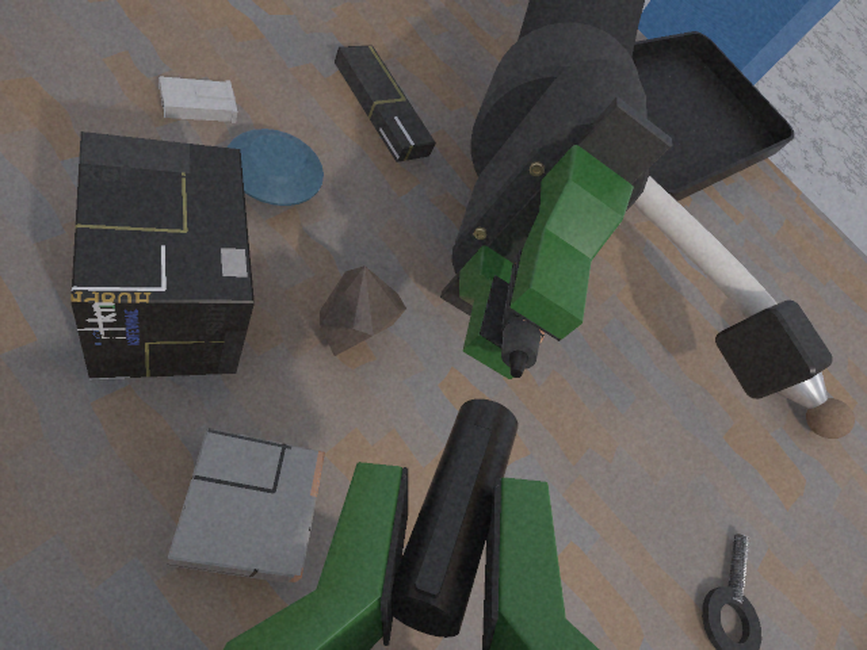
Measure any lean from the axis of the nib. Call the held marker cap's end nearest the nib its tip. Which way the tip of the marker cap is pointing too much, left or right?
It points too much to the right.
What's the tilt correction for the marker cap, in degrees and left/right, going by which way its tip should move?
7° left
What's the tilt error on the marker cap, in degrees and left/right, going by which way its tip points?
7° right
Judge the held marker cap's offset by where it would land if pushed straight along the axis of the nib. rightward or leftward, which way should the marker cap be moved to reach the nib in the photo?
rightward
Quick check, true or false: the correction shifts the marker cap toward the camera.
False
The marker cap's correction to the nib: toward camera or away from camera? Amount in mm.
Away from camera, 6.9 mm.
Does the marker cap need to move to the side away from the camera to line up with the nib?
Yes
